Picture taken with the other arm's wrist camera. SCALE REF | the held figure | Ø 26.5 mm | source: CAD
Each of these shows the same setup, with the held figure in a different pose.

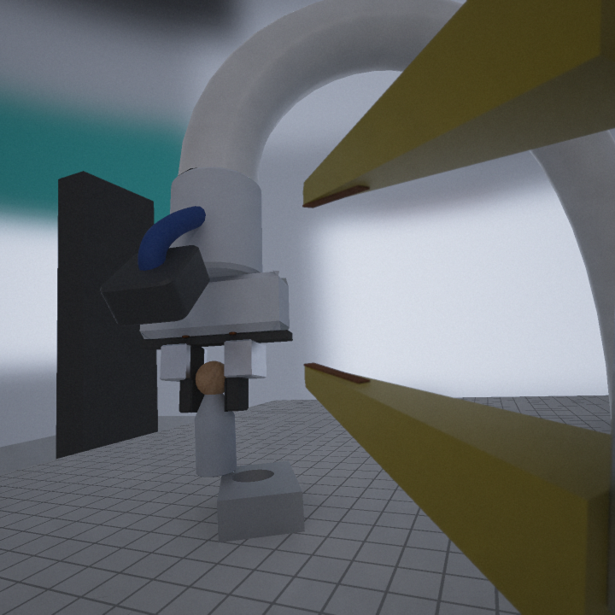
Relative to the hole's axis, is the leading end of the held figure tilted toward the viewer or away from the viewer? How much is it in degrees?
0.0°
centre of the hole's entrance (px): [252, 475]
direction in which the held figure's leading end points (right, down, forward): [0.06, 0.99, -0.11]
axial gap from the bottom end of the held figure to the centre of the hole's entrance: 3 mm

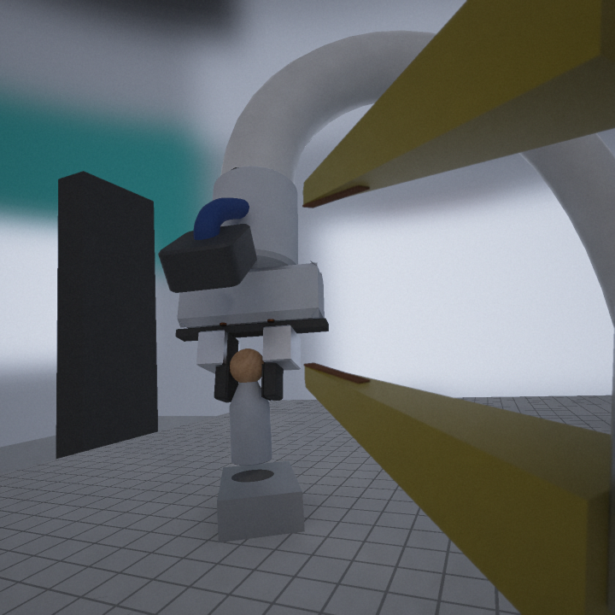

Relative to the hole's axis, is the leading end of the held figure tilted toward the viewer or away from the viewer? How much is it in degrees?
0.2° away
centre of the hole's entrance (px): [252, 475]
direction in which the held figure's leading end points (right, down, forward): [0.06, 0.99, -0.11]
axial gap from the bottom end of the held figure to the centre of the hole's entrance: 10 mm

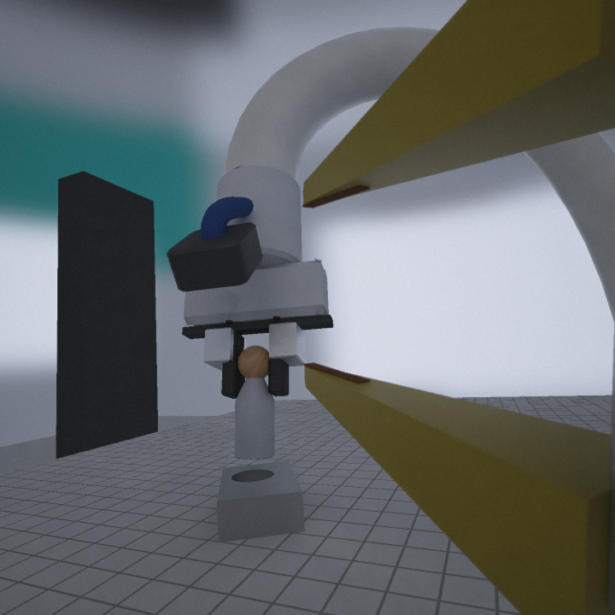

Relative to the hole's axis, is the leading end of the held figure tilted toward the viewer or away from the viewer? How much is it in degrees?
3.1° toward
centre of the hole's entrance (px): [252, 475]
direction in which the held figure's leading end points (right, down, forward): [0.01, 0.98, -0.17]
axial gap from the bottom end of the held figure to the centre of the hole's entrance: 12 mm

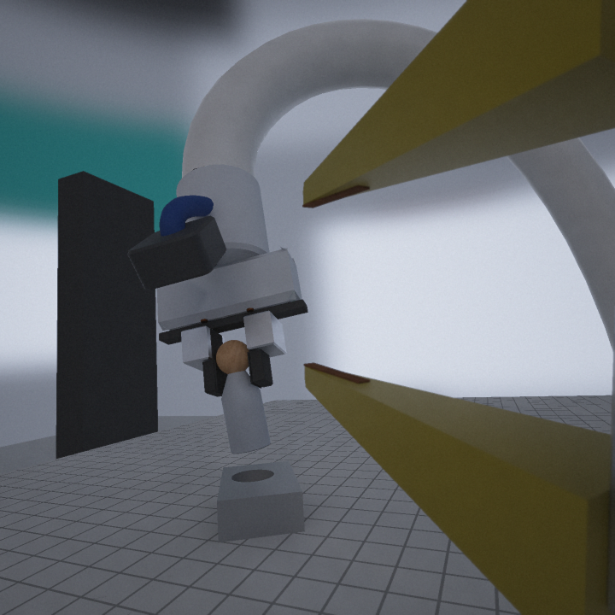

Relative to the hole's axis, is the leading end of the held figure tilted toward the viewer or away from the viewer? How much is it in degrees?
2.0° toward
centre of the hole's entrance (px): [252, 475]
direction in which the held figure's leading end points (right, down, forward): [0.21, 0.97, -0.12]
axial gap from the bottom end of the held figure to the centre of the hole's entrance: 17 mm
